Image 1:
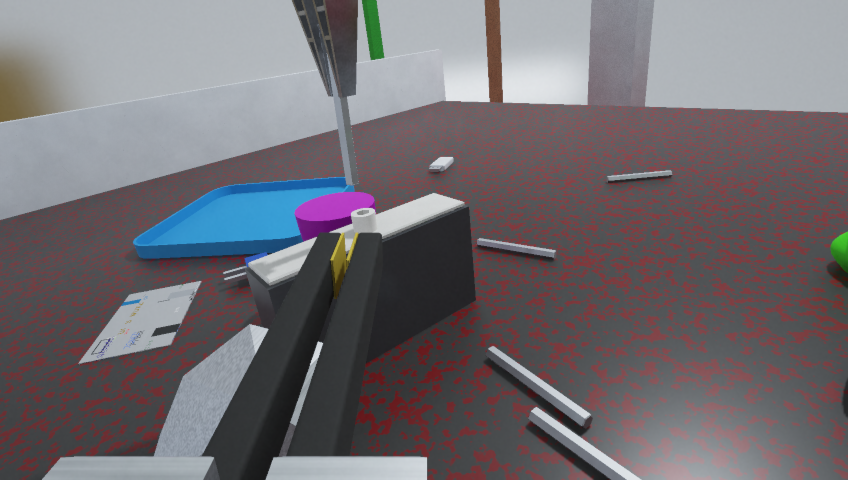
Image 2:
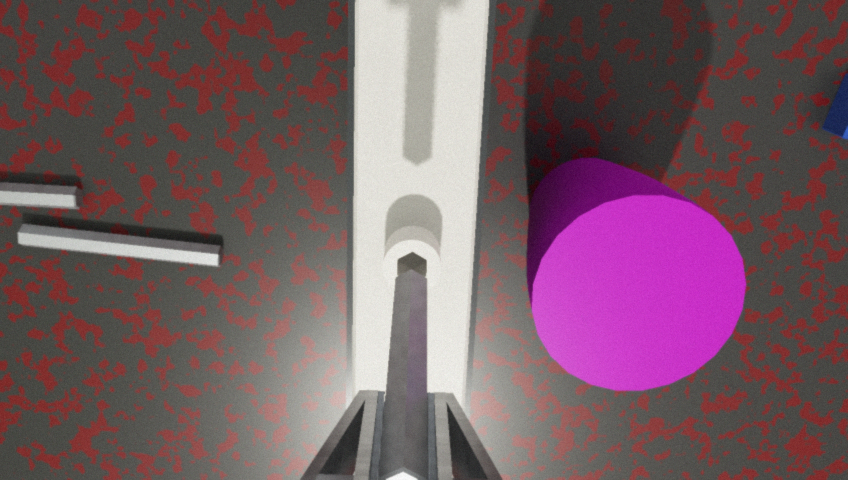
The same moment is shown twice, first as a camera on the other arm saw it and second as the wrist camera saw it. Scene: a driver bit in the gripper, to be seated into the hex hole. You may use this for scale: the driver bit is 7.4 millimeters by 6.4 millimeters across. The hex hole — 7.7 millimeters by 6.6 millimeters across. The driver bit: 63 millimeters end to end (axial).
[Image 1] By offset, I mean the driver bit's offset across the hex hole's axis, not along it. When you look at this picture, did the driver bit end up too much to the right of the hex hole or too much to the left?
left
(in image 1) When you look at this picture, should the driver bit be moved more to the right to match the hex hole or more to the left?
right
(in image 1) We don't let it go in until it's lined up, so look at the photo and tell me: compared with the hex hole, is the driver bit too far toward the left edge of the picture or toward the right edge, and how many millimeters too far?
Toward the left edge, 2.5 mm
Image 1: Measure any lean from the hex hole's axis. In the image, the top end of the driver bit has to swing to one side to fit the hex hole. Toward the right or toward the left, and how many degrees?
Toward the left, 2°
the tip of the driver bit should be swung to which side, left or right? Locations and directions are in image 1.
right
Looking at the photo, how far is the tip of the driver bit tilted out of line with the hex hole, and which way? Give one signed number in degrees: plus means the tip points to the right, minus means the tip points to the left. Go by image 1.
-2°
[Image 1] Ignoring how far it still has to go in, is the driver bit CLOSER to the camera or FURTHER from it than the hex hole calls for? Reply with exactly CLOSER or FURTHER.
CLOSER
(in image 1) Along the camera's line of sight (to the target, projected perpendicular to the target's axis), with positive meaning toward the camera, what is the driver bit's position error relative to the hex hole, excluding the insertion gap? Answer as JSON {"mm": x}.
{"mm": 1.5}
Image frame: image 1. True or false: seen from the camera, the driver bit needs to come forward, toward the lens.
False
